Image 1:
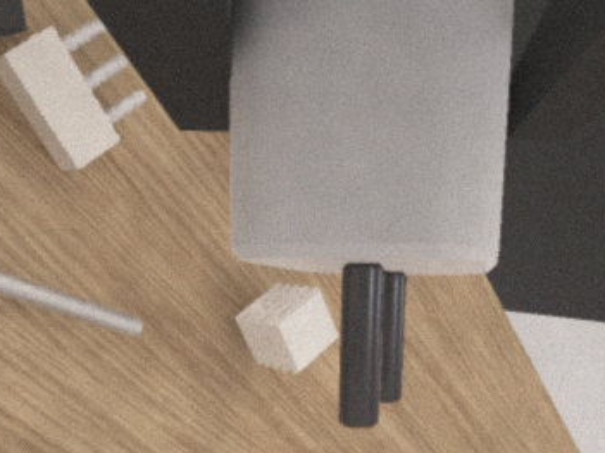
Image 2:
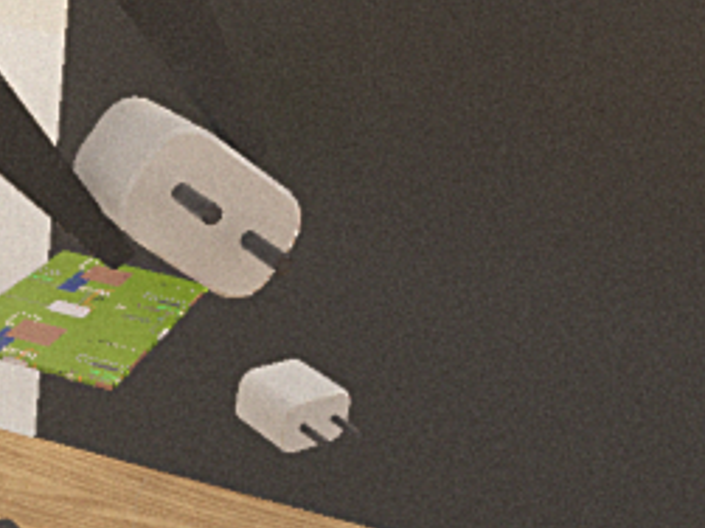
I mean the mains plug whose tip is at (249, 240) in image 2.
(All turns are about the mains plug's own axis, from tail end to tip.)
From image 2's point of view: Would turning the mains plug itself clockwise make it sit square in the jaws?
yes

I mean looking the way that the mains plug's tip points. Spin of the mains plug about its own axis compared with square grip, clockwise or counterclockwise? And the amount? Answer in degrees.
clockwise, 19 degrees

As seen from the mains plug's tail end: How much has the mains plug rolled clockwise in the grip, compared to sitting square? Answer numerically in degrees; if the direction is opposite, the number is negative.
19
